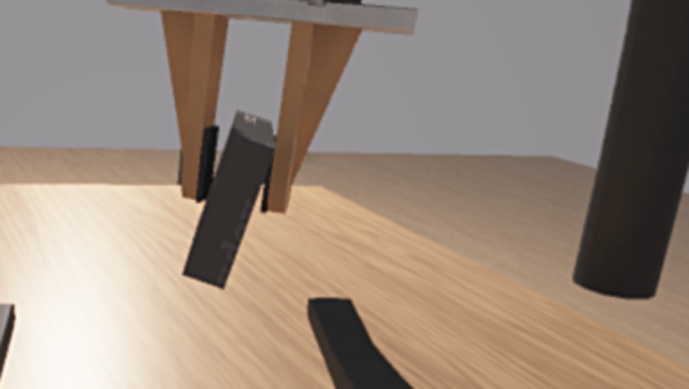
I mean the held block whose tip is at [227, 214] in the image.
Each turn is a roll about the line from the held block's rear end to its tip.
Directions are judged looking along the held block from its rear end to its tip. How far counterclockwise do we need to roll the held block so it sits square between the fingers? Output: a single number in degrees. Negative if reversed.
-12
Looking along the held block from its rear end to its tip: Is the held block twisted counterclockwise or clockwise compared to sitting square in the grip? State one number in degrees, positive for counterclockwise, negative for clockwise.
12
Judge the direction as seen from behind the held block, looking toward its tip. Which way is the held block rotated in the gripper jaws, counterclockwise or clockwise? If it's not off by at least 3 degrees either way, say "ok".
counterclockwise
